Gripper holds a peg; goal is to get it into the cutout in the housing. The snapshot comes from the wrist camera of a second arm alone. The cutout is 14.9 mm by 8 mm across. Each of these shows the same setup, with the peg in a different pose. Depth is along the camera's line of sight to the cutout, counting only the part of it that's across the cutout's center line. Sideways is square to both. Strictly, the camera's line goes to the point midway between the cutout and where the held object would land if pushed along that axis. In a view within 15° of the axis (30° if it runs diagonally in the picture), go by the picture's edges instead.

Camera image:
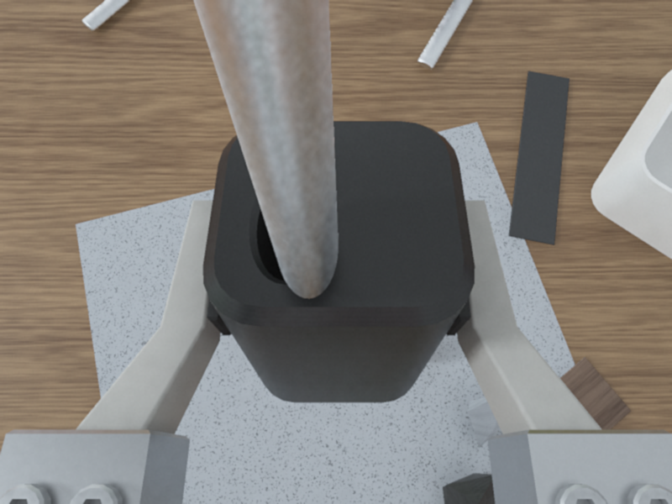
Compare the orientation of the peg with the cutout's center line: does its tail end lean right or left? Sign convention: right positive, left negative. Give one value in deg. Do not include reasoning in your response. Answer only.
-1
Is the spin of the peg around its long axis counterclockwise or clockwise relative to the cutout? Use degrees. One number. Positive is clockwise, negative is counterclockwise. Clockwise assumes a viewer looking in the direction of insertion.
-4
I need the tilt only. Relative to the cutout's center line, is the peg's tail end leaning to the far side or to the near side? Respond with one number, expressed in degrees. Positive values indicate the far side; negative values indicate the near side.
-2

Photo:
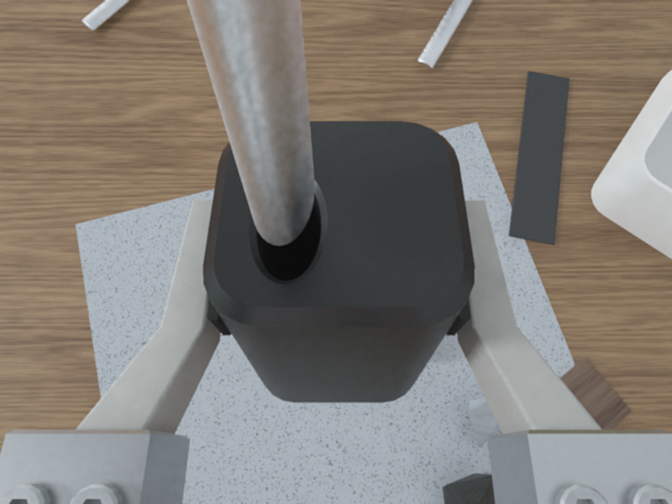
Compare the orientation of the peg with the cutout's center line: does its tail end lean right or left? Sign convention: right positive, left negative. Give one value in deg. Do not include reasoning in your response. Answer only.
0
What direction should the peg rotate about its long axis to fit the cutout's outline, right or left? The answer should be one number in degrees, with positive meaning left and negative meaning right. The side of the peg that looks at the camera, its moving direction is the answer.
0
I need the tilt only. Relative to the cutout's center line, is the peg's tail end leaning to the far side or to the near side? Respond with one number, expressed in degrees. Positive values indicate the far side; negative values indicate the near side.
0

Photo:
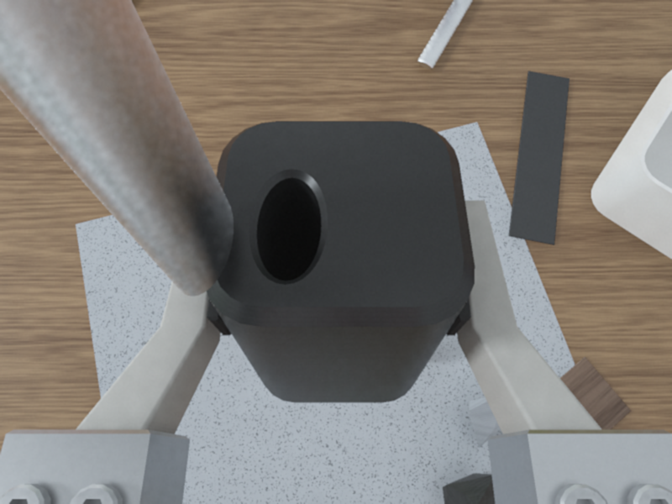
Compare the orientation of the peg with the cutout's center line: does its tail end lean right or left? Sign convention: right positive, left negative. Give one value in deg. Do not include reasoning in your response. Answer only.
-3
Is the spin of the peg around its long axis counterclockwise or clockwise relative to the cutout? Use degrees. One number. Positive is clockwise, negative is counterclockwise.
+1
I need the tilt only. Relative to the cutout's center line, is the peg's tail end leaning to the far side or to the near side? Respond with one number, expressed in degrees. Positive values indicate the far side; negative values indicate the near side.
+2

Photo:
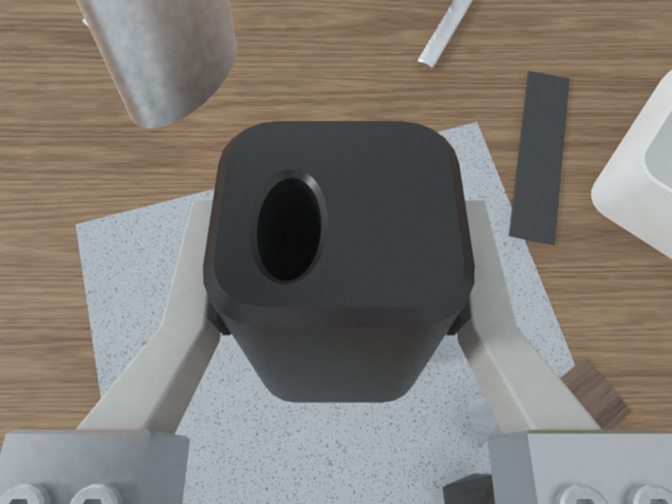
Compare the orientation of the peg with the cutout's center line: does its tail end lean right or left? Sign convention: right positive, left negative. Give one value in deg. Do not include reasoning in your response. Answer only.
+3
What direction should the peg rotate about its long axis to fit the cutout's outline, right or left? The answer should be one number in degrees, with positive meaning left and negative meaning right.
-23
